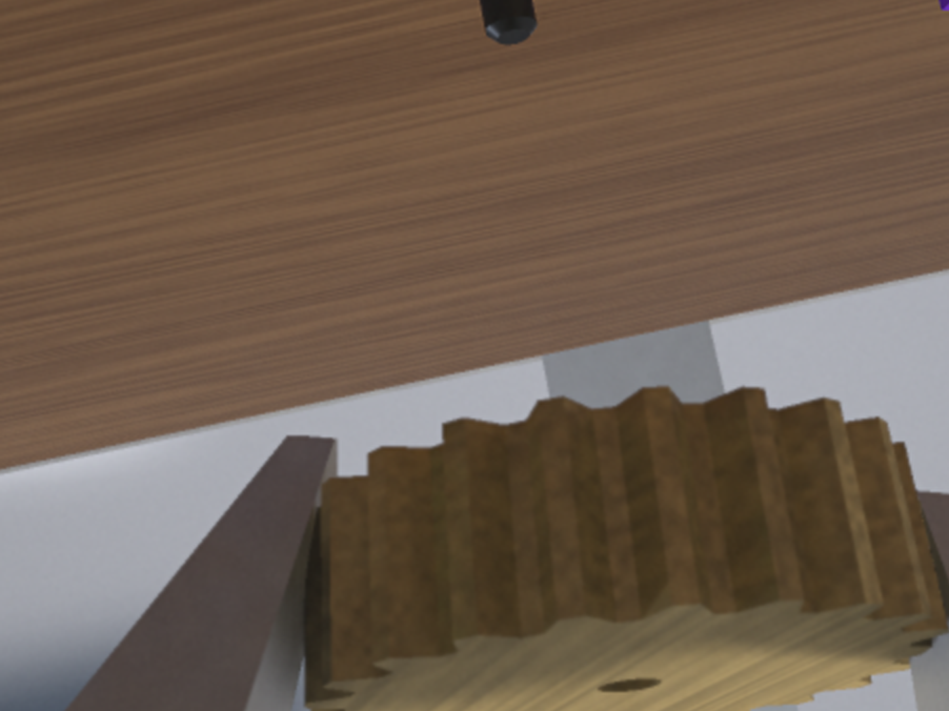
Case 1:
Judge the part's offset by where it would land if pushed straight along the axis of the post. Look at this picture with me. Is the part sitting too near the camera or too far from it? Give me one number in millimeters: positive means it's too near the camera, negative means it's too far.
-2.6 mm
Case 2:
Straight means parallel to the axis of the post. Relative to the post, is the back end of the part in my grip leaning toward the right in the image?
No
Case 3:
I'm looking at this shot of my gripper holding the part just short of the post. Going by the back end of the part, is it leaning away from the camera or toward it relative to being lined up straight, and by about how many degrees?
Toward the camera, 14.1°
